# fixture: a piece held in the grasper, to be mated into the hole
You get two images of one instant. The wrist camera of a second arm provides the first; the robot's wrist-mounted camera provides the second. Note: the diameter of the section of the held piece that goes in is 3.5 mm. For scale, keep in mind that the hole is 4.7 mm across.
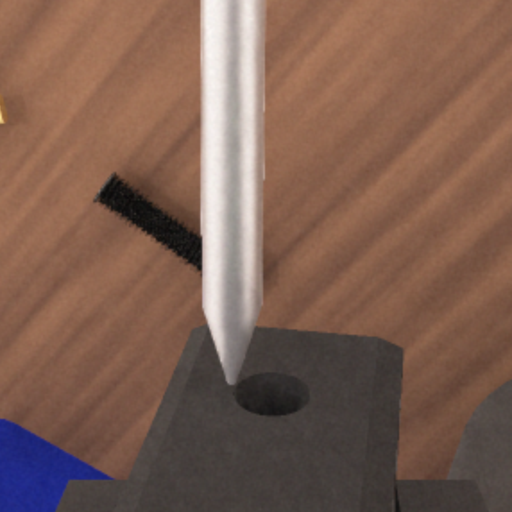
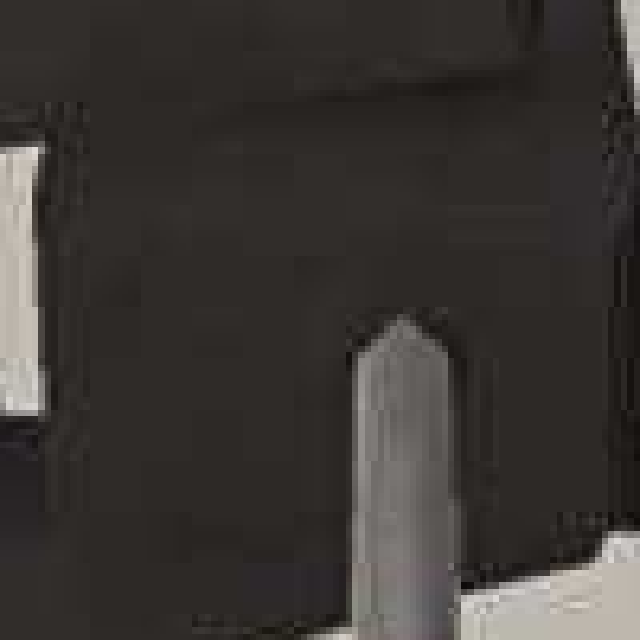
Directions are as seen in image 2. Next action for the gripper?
Shift the piece 2.5 mm to the far side. Then push it straight in.
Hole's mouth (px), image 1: (272, 393)
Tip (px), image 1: (231, 382)
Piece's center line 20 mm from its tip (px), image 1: (233, 64)
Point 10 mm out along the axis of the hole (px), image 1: (274, 243)
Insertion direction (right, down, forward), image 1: [-0.01, 0.95, 0.31]
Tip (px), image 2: (403, 322)
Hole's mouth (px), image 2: (408, 375)
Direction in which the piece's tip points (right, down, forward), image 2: [-0.01, -0.41, 0.91]
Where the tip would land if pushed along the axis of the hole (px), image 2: (403, 316)
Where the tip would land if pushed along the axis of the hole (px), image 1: (231, 391)
